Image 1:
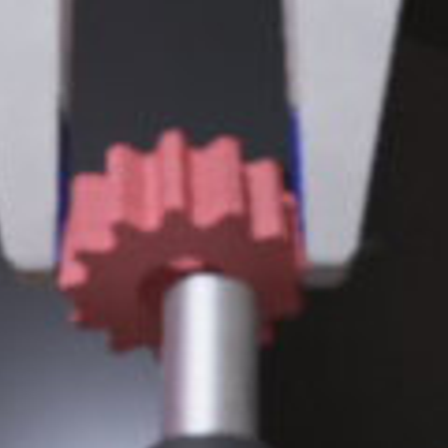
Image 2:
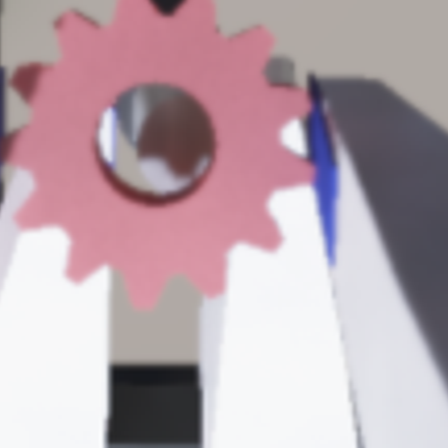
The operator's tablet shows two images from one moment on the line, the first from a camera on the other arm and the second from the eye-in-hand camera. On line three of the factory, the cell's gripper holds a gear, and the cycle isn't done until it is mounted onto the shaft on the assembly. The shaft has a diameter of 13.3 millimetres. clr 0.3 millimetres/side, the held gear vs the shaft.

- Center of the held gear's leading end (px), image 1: [183, 291]
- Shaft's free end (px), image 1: [210, 301]
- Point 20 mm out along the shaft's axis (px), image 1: [211, 189]
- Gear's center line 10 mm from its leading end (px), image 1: [181, 241]
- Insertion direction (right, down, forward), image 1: [0.00, 0.84, -0.54]
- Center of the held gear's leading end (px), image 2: [158, 134]
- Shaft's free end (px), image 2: [189, 146]
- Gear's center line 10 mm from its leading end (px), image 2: [156, 140]
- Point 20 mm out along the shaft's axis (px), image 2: [197, 189]
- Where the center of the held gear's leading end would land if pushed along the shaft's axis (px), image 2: [157, 128]
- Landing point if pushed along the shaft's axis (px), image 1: [183, 309]
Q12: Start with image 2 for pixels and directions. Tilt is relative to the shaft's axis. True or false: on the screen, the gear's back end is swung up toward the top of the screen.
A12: True
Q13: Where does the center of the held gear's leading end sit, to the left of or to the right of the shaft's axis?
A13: Left
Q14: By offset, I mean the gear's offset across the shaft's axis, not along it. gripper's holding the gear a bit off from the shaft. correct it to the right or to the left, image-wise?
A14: to the right
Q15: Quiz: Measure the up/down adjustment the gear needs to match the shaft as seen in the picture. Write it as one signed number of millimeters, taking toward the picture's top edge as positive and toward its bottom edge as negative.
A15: -2 mm
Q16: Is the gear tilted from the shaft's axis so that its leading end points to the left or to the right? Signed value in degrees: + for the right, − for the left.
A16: 3
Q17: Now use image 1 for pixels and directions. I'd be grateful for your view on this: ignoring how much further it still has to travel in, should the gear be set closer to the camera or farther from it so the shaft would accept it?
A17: closer
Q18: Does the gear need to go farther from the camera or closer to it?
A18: Closer to the camera, by 2 mm.
